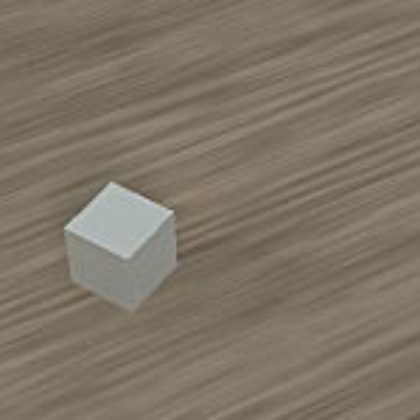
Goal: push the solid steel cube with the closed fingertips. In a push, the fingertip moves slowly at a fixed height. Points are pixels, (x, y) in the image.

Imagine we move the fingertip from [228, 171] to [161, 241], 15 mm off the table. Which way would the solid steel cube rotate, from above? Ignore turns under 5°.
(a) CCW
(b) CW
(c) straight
b
